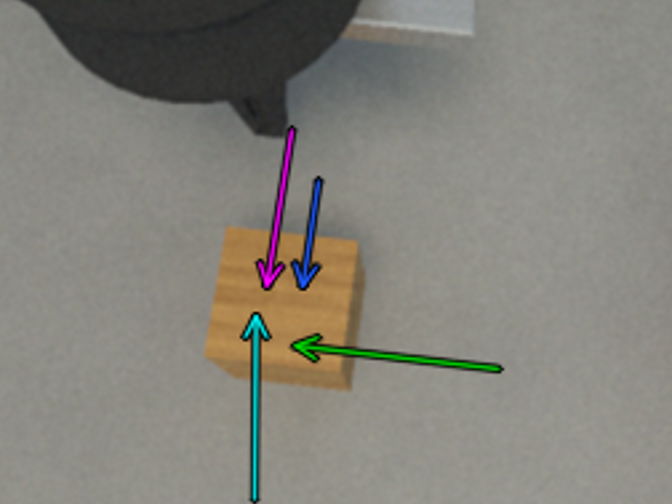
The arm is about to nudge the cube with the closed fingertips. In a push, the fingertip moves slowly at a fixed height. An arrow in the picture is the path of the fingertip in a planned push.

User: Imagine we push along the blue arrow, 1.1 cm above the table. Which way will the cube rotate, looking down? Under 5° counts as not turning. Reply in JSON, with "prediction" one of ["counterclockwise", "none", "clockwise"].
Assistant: {"prediction": "none"}
